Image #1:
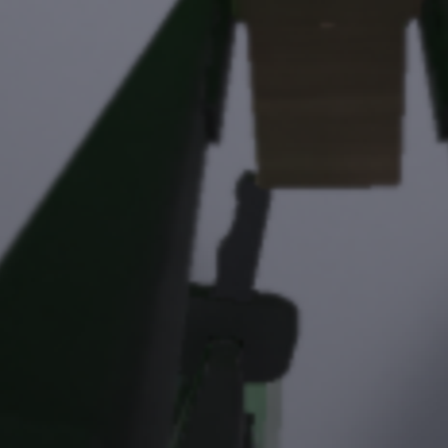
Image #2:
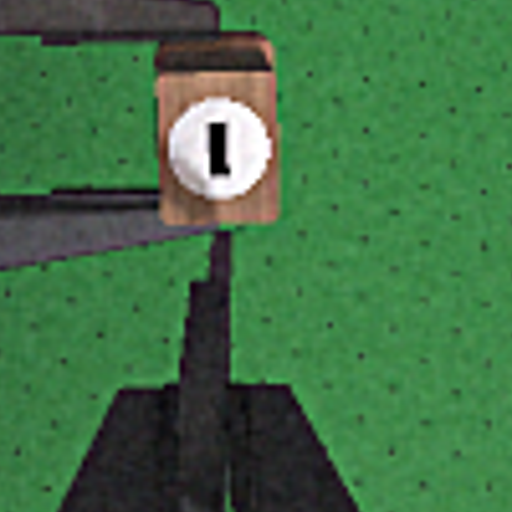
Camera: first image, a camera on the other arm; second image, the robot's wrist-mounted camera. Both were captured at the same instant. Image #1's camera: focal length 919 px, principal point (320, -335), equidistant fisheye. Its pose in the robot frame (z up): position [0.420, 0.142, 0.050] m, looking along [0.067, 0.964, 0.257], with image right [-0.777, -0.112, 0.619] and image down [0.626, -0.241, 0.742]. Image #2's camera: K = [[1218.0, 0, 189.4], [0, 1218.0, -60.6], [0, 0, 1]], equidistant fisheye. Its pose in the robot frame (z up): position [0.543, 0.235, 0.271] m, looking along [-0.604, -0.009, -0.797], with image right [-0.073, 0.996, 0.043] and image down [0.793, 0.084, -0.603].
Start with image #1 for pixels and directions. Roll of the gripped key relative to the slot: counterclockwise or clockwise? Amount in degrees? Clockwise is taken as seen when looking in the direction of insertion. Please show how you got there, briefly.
Across its leading end, its midline runs from (244, 175) to (258, 176)
Matched to the slot, that would run from (244, 174) to (258, 176)
So it's rolled about 0°
Answer: 0°
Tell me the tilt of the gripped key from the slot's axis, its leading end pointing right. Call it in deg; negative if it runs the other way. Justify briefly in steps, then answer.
Leading end at (251, 175)
30 mm back along its center line: (230, 297)
If it were straight, that would be at (262, 292)
The difference has a component of 31.9 px left
At about 6.04 px/mm, that's 31.9 / 6.04 = 5.3 mm
Its rear end leans asin(5.3 / 30) = 10° that way, so its leading end points right
Answer: 10
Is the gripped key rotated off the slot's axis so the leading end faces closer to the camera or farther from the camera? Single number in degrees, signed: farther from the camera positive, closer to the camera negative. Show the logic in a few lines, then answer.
Leading end at (251, 175)
30 mm back along its center line: (230, 297)
If it were straight, that would be at (262, 292)
The difference has a component of 6.2 px closer to the camera
At about 4.48 px/mm, that's 6.2 / 4.48 = 1.4 mm
Its rear end leans asin(1.4 / 30) = 3° that way, so its leading end points farther from the camera
Answer: 3
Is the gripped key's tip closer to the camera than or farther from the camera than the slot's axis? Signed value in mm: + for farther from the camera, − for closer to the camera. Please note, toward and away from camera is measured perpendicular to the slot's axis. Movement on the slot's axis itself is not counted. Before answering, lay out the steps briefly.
Leading end at (251, 175), slot at (328, 152)
Gap along the axis ≈ 5.5 mm
Pushed straight in, it lands at (249, 150)
Its miss has a component of 4.6 px farther from the camera
Scale that way ≈ 4.67 px/mm
Offset = 4.6 / 4.67 = 1.0 mm
Answer: 1.0
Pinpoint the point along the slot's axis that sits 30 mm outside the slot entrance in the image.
(330, 275)
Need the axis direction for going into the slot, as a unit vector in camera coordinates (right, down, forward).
[-0.01, -0.97, -0.24]
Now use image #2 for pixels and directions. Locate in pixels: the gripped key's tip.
(223, 245)
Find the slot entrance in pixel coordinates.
(218, 148)
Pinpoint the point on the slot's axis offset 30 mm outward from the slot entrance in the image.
(222, 200)
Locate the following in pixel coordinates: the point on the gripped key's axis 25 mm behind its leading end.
(215, 343)
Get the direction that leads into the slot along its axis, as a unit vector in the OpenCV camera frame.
[0.01, -0.01, 1.00]
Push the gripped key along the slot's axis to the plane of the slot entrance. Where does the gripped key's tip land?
(223, 234)
